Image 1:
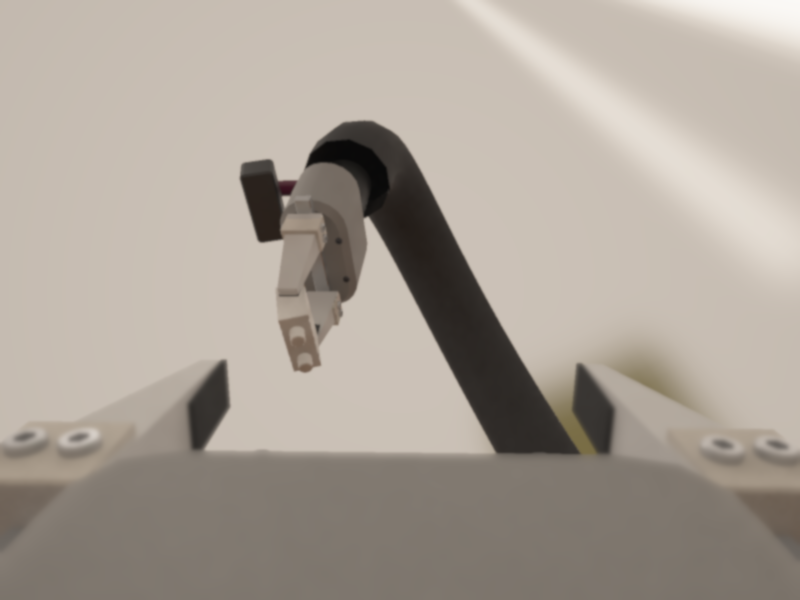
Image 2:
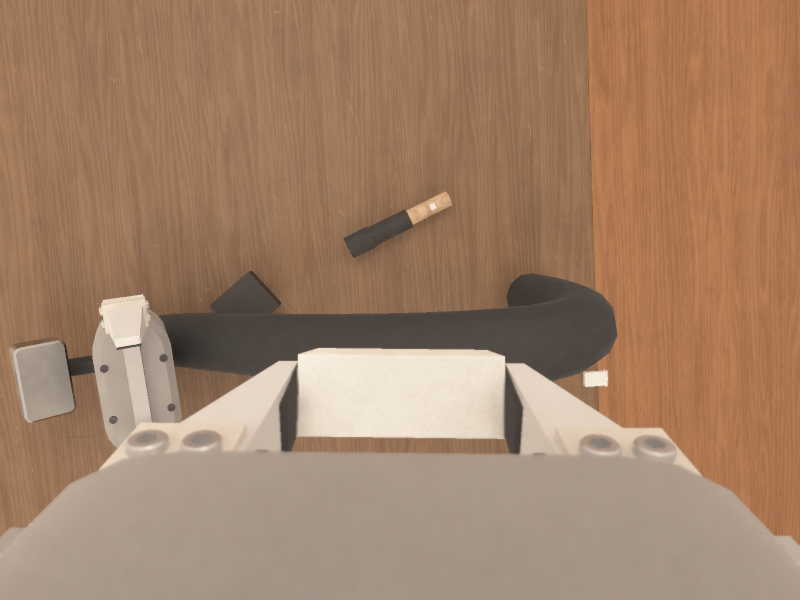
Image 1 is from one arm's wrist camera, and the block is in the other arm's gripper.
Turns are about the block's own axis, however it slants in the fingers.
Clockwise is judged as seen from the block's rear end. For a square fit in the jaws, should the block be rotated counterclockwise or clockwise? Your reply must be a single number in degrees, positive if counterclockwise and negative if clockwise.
0
